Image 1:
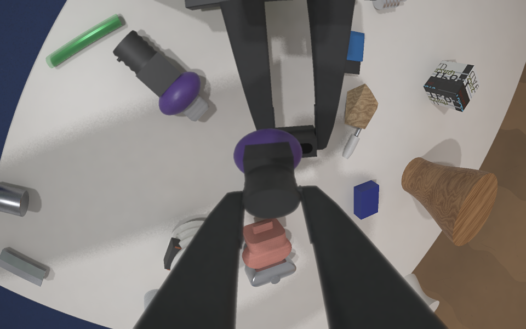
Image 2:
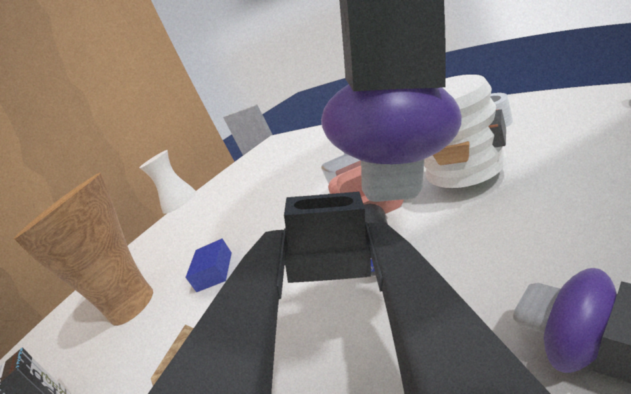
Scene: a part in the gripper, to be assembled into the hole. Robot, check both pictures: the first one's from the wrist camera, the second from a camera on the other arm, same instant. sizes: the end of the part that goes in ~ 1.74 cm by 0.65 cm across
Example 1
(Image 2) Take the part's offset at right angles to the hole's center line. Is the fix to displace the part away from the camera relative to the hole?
Yes
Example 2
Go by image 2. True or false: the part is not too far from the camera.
True
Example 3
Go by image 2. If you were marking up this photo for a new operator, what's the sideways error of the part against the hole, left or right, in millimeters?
Right, 20 mm
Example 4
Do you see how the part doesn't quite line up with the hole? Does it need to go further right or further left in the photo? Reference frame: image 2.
It needs to go further left.
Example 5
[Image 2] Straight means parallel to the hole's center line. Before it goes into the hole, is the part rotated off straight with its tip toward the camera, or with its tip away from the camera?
It's rotated with its tip away from the camera.
